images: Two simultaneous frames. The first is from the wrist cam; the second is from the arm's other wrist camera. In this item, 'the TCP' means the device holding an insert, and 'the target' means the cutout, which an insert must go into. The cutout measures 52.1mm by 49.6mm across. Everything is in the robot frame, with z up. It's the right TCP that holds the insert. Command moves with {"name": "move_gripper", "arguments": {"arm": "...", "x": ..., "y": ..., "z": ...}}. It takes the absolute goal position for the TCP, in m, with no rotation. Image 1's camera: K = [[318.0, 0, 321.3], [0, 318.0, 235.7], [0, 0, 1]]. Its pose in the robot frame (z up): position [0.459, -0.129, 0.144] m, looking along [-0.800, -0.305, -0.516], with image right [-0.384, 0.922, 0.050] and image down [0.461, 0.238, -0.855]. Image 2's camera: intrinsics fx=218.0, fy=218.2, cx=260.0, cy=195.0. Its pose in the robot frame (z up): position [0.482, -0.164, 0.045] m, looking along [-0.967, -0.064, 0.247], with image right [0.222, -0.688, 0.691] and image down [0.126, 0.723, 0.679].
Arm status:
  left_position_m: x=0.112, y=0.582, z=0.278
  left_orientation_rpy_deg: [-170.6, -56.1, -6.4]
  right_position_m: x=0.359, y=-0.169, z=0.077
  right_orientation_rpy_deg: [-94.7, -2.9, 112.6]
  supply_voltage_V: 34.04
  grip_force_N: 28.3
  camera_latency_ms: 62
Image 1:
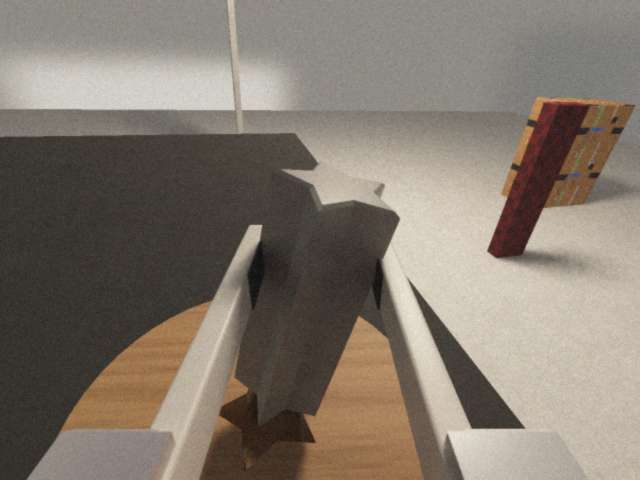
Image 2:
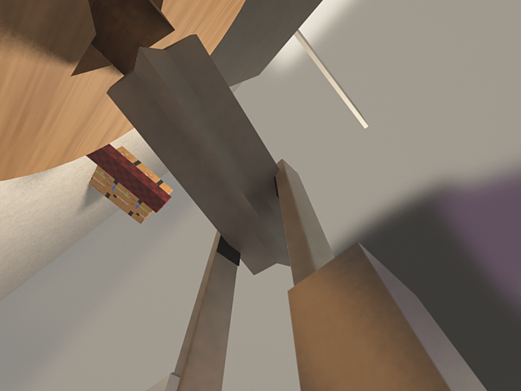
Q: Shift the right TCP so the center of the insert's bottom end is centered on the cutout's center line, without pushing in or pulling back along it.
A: {"name": "move_gripper", "arguments": {"arm": "right", "x": 0.366, "y": -0.171, "z": 0.077}}
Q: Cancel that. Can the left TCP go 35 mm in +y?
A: {"name": "move_gripper", "arguments": {"arm": "left", "x": 0.112, "y": 0.617, "z": 0.278}}
